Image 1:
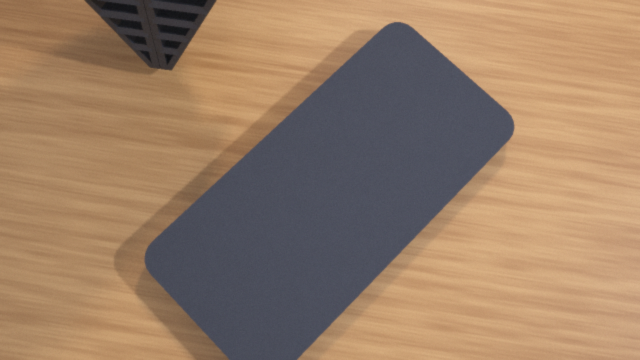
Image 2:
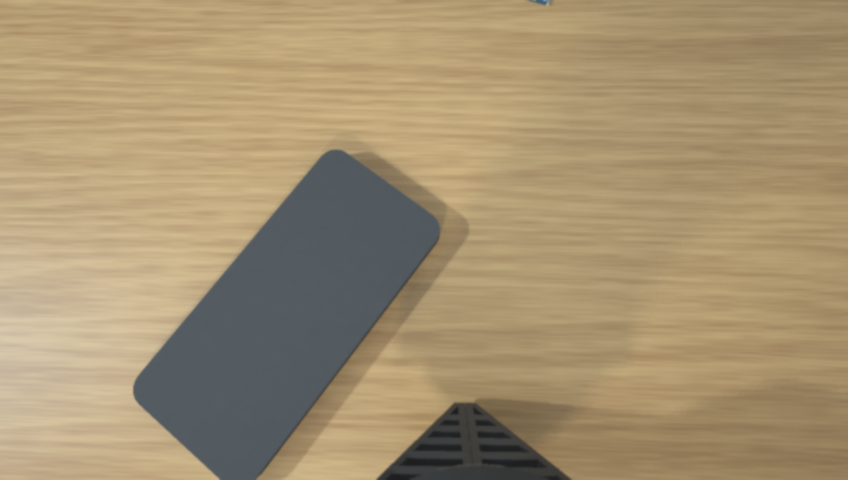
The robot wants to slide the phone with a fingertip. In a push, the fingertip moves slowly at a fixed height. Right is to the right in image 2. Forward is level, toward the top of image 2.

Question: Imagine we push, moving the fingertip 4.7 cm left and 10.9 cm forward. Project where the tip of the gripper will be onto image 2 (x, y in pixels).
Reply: [357, 155]

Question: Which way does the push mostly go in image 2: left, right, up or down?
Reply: up

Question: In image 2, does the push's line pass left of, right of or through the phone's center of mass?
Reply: Right of it

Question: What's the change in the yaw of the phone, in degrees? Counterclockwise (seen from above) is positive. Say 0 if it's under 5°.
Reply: 34

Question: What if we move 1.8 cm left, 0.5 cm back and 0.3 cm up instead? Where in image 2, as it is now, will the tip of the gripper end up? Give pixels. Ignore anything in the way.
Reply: [420, 424]

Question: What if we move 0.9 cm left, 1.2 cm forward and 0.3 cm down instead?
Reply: [441, 376]

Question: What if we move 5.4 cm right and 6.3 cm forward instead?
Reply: [587, 253]

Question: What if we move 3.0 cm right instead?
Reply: [540, 410]
